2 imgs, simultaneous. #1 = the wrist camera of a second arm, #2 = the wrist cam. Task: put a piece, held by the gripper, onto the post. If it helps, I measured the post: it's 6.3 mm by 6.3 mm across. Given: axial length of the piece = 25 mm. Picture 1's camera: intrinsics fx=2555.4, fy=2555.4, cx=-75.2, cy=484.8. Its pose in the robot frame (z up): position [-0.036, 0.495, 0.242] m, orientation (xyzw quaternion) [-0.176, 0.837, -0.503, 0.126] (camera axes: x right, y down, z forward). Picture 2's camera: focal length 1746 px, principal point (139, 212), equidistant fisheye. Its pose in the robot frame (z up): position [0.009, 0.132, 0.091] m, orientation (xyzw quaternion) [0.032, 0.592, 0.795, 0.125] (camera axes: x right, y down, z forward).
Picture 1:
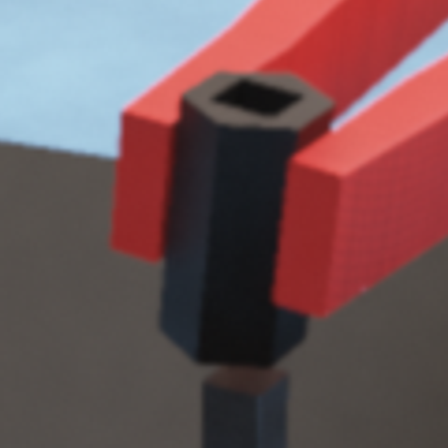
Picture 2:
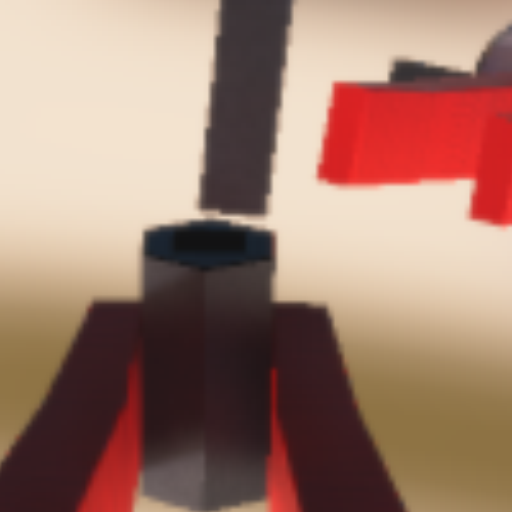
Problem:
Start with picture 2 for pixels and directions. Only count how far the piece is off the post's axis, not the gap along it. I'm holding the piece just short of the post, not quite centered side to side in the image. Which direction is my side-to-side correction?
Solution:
Rightward.
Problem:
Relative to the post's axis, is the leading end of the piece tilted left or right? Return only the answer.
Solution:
left
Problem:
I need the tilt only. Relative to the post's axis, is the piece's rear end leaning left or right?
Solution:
right
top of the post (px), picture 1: (245, 376)
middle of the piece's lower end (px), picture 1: (231, 337)
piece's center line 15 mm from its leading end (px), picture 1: (246, 194)
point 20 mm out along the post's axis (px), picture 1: (251, 179)
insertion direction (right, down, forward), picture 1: [0.03, 0.89, 0.46]
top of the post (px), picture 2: (232, 205)
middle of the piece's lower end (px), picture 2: (208, 241)
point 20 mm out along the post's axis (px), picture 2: (208, 405)
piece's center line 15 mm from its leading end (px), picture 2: (207, 390)
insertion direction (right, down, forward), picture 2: [0.10, -0.95, -0.30]
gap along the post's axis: 4 mm
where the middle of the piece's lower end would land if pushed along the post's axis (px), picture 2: (213, 203)
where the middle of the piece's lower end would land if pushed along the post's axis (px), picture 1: (230, 371)
